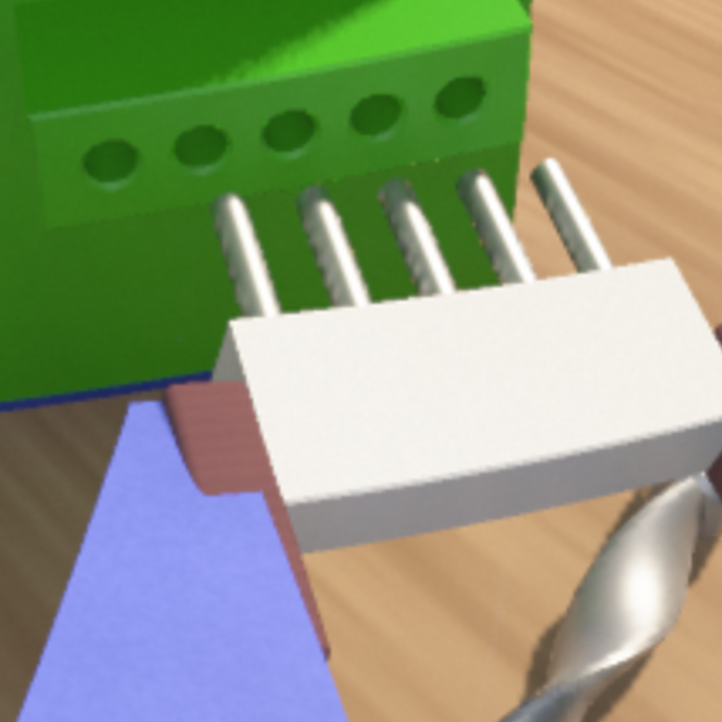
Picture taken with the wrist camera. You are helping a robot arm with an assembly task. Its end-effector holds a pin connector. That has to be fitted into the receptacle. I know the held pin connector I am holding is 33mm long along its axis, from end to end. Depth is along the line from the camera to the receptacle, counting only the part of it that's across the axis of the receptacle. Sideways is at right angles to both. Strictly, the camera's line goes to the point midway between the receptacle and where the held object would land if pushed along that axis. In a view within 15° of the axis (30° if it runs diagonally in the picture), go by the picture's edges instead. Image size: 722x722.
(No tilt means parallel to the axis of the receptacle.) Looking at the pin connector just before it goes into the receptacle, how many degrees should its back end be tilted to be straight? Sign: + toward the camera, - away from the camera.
+9°
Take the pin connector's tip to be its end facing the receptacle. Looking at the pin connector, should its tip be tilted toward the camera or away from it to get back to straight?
away
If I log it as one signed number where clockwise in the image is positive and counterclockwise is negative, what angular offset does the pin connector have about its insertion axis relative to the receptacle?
11°
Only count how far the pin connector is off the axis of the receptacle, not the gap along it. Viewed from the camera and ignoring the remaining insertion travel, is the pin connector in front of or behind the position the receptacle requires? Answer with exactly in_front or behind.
behind
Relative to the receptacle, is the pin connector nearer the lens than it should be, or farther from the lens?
Farther
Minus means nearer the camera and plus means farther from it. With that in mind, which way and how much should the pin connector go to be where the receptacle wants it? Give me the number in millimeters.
-9.5 mm
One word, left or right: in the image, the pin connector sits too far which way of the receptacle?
right
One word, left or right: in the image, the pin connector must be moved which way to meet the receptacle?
left
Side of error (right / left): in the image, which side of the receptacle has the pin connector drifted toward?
Right
